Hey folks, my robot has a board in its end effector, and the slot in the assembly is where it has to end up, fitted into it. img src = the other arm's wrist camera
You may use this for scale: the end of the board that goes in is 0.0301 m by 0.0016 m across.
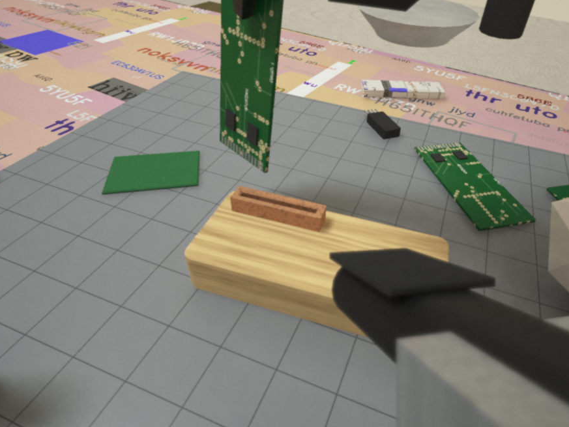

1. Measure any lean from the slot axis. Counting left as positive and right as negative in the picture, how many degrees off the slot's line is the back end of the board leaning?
-6.8°
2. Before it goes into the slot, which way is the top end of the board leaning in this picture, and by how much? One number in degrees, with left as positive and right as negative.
-6.8°
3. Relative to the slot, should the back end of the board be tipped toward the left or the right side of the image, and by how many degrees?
Toward the left side, 6.8 degrees
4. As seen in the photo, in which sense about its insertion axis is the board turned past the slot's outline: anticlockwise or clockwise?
clockwise
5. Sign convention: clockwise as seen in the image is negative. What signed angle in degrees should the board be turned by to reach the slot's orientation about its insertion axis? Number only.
27.4
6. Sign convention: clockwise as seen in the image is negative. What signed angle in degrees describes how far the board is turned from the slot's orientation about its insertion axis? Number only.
-27.4
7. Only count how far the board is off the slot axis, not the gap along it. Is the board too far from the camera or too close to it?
Too far from the camera, by 22.7 mm.
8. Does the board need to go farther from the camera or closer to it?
Closer to the camera, by 22.7 mm.
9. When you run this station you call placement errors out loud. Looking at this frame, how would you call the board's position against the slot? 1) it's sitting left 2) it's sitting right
1
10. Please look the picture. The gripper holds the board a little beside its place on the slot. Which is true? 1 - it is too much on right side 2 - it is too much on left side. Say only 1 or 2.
2
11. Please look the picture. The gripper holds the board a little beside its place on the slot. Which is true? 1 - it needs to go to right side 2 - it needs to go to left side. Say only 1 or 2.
1
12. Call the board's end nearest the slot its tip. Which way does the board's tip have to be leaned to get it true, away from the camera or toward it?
Away
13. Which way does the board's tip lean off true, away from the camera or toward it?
Toward
